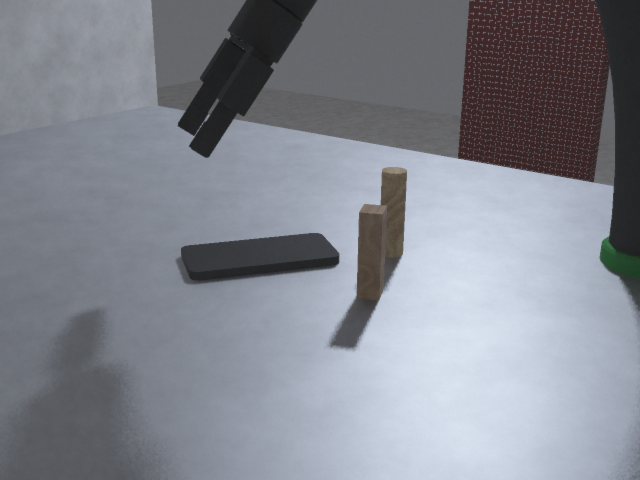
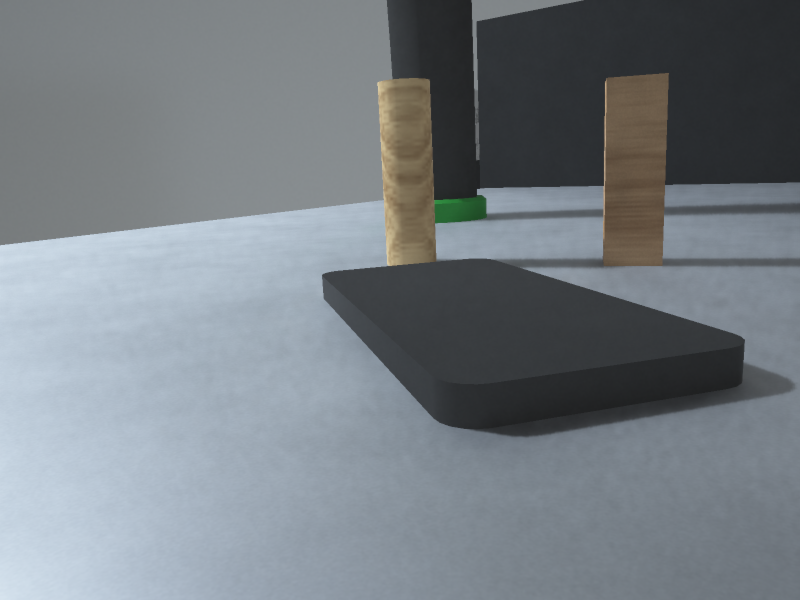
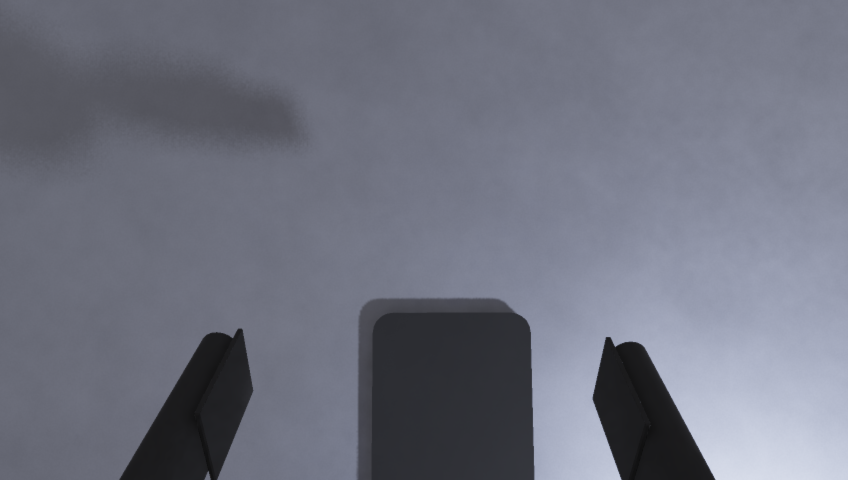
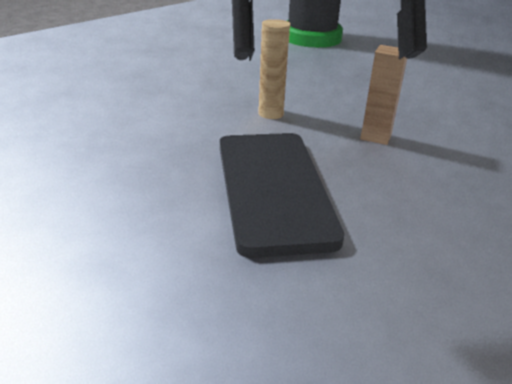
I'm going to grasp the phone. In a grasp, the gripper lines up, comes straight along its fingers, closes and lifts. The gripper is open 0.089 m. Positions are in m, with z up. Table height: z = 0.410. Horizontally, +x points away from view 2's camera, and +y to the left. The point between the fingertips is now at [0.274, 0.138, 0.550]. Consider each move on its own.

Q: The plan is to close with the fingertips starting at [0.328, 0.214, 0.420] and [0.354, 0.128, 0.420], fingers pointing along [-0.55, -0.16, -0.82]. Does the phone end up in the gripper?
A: Yes

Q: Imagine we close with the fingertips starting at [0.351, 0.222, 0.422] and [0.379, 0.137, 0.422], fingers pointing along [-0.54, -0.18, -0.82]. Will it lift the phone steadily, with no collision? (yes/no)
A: yes

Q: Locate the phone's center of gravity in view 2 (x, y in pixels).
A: [474, 311]

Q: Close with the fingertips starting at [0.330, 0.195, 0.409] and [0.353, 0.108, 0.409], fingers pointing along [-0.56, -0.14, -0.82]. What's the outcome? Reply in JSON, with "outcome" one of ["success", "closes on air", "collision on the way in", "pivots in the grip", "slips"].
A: {"outcome": "collision on the way in"}

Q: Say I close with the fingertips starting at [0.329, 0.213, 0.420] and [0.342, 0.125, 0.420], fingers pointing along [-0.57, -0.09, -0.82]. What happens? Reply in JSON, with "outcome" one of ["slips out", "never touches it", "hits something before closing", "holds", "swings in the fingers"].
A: {"outcome": "holds"}

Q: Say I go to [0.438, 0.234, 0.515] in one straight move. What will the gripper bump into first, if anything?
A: Nothing

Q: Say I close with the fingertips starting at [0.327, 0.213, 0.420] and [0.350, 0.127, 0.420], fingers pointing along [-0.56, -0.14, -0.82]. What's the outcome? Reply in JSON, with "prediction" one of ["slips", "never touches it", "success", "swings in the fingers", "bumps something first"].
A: {"prediction": "success"}

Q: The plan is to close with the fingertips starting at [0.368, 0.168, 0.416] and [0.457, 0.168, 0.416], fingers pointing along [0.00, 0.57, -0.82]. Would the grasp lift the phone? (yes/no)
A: no

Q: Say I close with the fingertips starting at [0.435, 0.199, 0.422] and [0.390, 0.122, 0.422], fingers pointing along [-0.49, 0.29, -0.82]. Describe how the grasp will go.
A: A finger hits the cylinder on the way in.

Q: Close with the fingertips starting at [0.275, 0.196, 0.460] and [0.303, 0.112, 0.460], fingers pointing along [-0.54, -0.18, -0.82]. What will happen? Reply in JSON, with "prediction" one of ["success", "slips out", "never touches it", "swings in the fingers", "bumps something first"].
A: {"prediction": "never touches it"}

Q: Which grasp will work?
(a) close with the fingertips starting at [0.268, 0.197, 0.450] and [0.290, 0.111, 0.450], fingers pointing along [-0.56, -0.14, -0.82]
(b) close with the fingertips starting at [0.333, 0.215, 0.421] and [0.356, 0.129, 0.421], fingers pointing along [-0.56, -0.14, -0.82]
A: (b)
